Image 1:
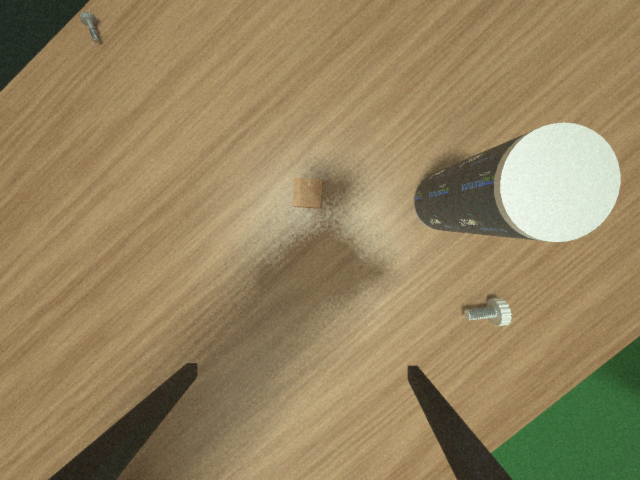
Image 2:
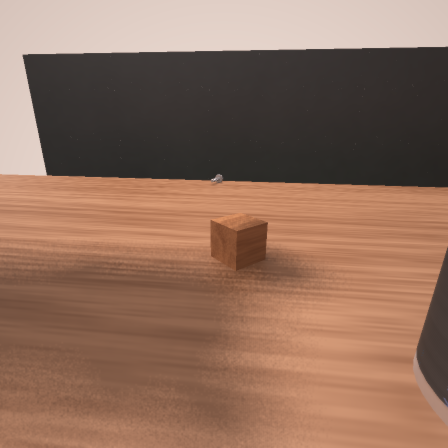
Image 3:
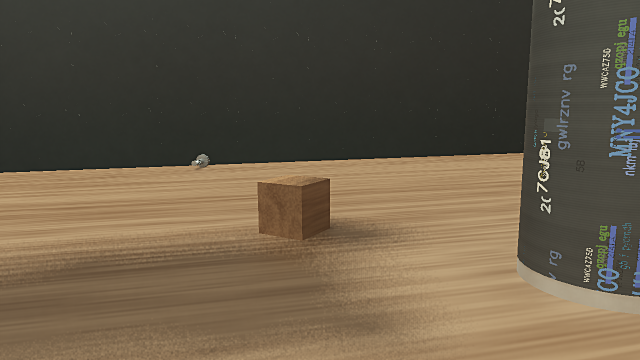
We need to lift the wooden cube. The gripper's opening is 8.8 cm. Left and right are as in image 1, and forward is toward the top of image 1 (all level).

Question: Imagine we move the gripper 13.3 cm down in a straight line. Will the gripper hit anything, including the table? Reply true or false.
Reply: false
